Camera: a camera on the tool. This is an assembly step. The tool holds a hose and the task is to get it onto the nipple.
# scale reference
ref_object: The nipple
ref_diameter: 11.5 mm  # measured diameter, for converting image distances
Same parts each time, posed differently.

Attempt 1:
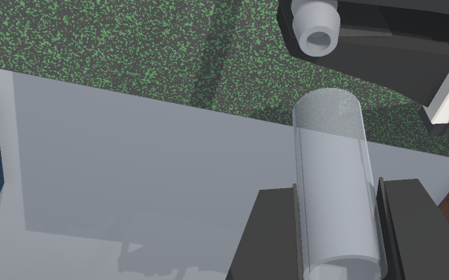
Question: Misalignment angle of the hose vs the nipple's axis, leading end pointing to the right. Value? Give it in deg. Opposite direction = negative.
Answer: 0
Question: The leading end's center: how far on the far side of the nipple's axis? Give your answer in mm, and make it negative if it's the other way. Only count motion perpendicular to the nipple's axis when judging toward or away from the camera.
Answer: 0
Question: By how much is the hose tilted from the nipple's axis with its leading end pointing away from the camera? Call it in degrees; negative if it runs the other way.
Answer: 0
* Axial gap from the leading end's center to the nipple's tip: 22 mm

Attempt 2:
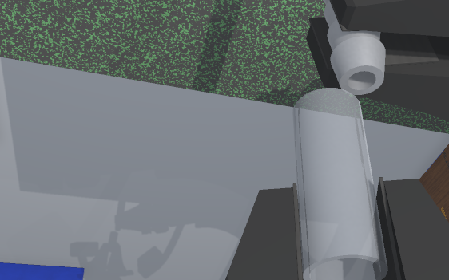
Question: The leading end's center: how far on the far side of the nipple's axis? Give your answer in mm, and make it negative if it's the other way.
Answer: 4
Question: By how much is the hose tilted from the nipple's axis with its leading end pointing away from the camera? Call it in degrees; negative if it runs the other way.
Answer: 6
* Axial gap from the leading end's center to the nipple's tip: 4 mm

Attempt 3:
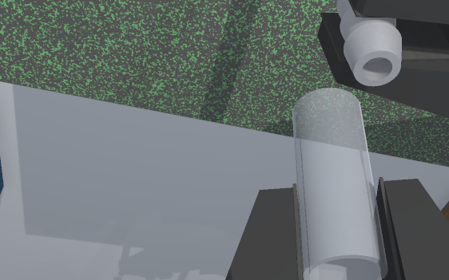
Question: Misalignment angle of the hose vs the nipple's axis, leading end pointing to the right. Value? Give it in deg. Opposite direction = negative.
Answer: 0
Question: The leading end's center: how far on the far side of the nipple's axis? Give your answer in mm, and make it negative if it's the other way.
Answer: 9
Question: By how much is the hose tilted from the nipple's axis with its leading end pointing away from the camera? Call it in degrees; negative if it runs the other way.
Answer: 0
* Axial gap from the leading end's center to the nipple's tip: 0 mm

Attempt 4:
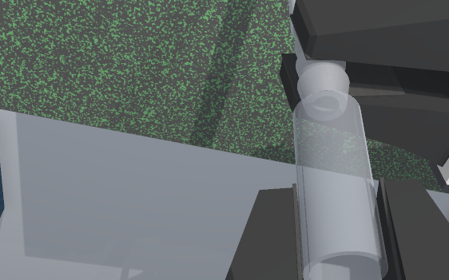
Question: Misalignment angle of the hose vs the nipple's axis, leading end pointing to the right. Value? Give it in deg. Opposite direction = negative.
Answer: 0
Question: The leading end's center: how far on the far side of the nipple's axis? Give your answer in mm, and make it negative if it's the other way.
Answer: 0
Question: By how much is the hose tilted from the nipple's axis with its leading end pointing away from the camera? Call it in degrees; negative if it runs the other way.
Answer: 0
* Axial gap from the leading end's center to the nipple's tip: 2 mm
